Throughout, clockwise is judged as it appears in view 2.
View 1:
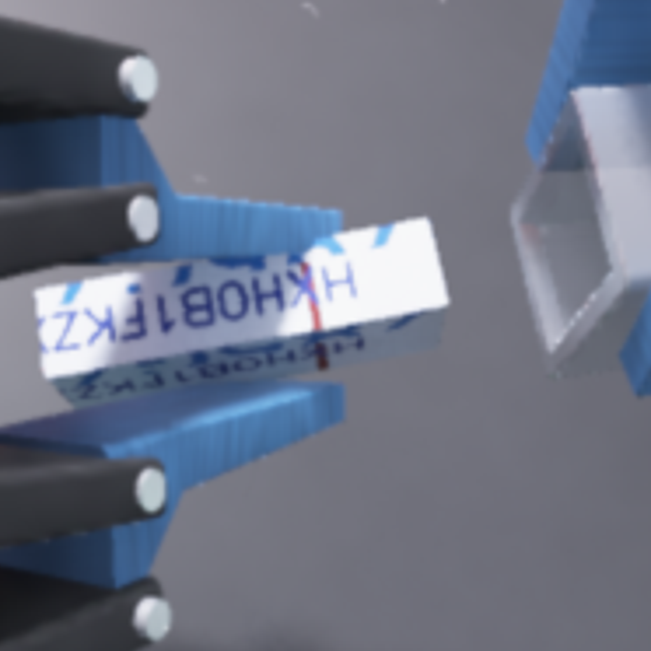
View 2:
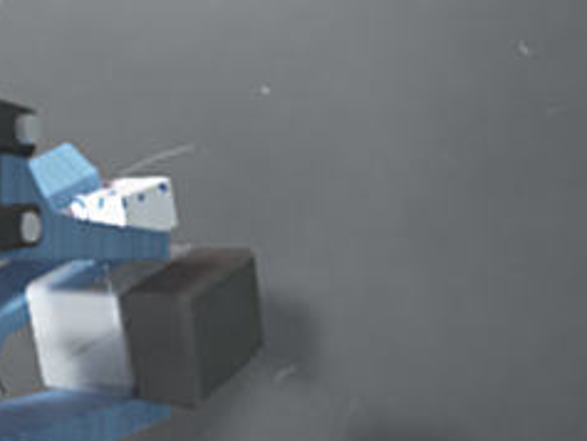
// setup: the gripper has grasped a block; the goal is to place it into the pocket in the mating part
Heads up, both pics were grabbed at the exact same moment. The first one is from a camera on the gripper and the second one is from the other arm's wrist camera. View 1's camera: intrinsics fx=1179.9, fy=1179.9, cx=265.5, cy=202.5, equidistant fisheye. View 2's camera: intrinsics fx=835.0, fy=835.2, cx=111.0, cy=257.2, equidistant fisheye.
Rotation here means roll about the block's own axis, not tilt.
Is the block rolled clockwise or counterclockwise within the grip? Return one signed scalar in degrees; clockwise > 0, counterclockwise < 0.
24
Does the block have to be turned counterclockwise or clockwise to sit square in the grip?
counterclockwise
